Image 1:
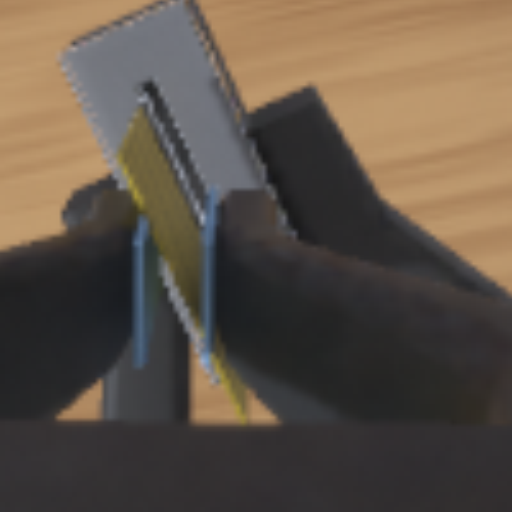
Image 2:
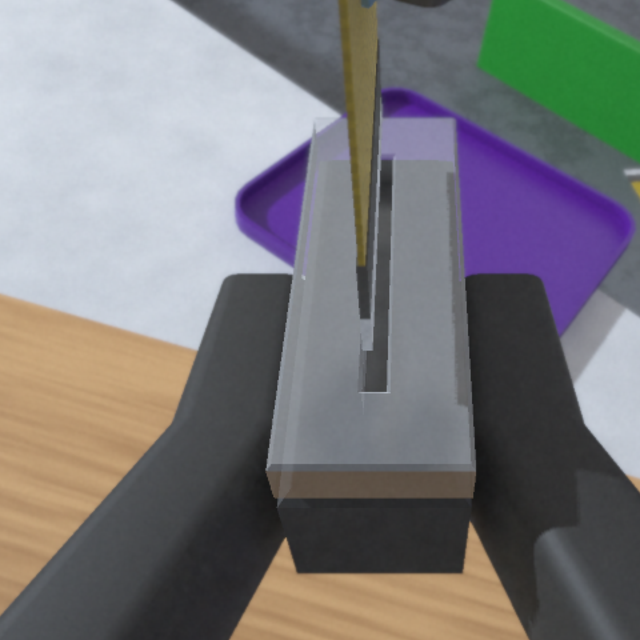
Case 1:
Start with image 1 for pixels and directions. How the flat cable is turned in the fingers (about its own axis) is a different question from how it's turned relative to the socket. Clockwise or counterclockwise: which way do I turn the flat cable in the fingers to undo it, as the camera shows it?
clockwise

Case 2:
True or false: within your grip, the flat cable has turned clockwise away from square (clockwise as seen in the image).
False

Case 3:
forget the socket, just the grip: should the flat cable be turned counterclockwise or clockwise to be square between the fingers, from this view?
clockwise
